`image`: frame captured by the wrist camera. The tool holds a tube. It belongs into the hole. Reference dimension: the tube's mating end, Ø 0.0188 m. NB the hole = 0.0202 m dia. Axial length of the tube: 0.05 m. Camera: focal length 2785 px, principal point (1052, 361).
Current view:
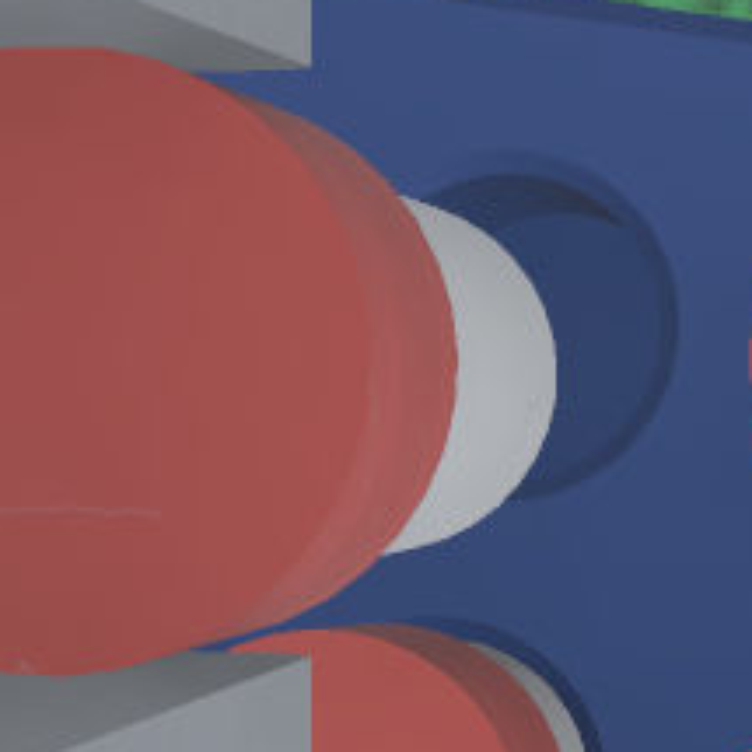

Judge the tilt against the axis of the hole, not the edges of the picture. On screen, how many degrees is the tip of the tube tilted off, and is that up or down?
3°, up
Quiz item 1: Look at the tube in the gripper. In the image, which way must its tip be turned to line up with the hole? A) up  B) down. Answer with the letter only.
B
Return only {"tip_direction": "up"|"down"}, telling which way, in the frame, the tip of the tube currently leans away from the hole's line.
{"tip_direction": "up"}
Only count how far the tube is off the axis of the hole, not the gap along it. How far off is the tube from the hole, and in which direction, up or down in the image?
5.3 mm down
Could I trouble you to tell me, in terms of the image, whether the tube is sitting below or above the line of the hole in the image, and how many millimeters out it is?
Below, 5.3 mm
